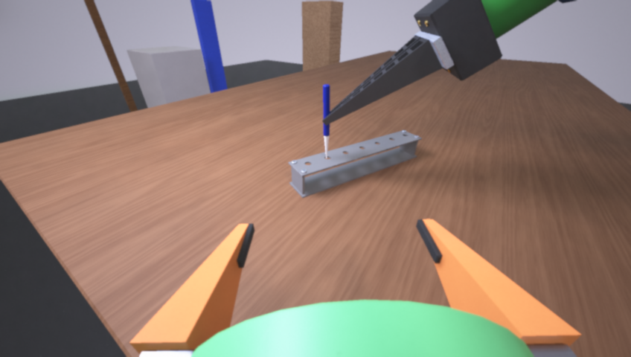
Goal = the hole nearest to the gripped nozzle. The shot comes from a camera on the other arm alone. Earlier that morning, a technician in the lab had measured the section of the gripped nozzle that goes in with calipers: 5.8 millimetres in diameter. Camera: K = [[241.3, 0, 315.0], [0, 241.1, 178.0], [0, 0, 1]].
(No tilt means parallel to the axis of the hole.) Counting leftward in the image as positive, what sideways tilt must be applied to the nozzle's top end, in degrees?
-2°
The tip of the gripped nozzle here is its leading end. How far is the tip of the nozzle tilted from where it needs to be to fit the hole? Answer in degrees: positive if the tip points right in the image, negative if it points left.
+2°
